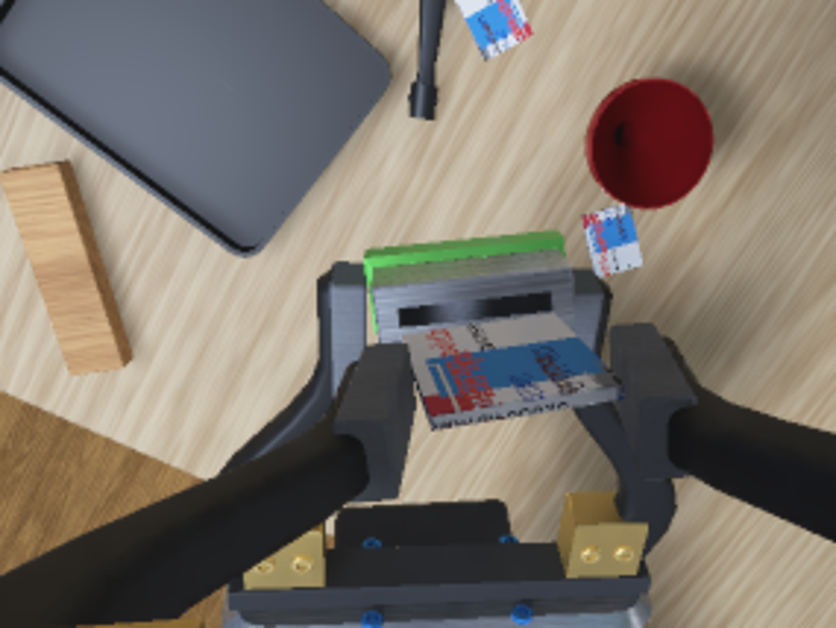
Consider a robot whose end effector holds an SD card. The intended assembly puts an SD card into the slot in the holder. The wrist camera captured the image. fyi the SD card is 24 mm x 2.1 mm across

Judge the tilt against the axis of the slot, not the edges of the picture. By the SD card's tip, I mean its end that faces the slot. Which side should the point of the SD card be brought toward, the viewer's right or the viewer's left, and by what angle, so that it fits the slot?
The viewer's right, 6°
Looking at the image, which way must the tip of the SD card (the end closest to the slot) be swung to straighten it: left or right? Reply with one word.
right
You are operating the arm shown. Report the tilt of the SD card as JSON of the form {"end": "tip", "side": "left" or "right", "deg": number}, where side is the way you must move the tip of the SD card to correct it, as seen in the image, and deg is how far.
{"end": "tip", "side": "right", "deg": 6}
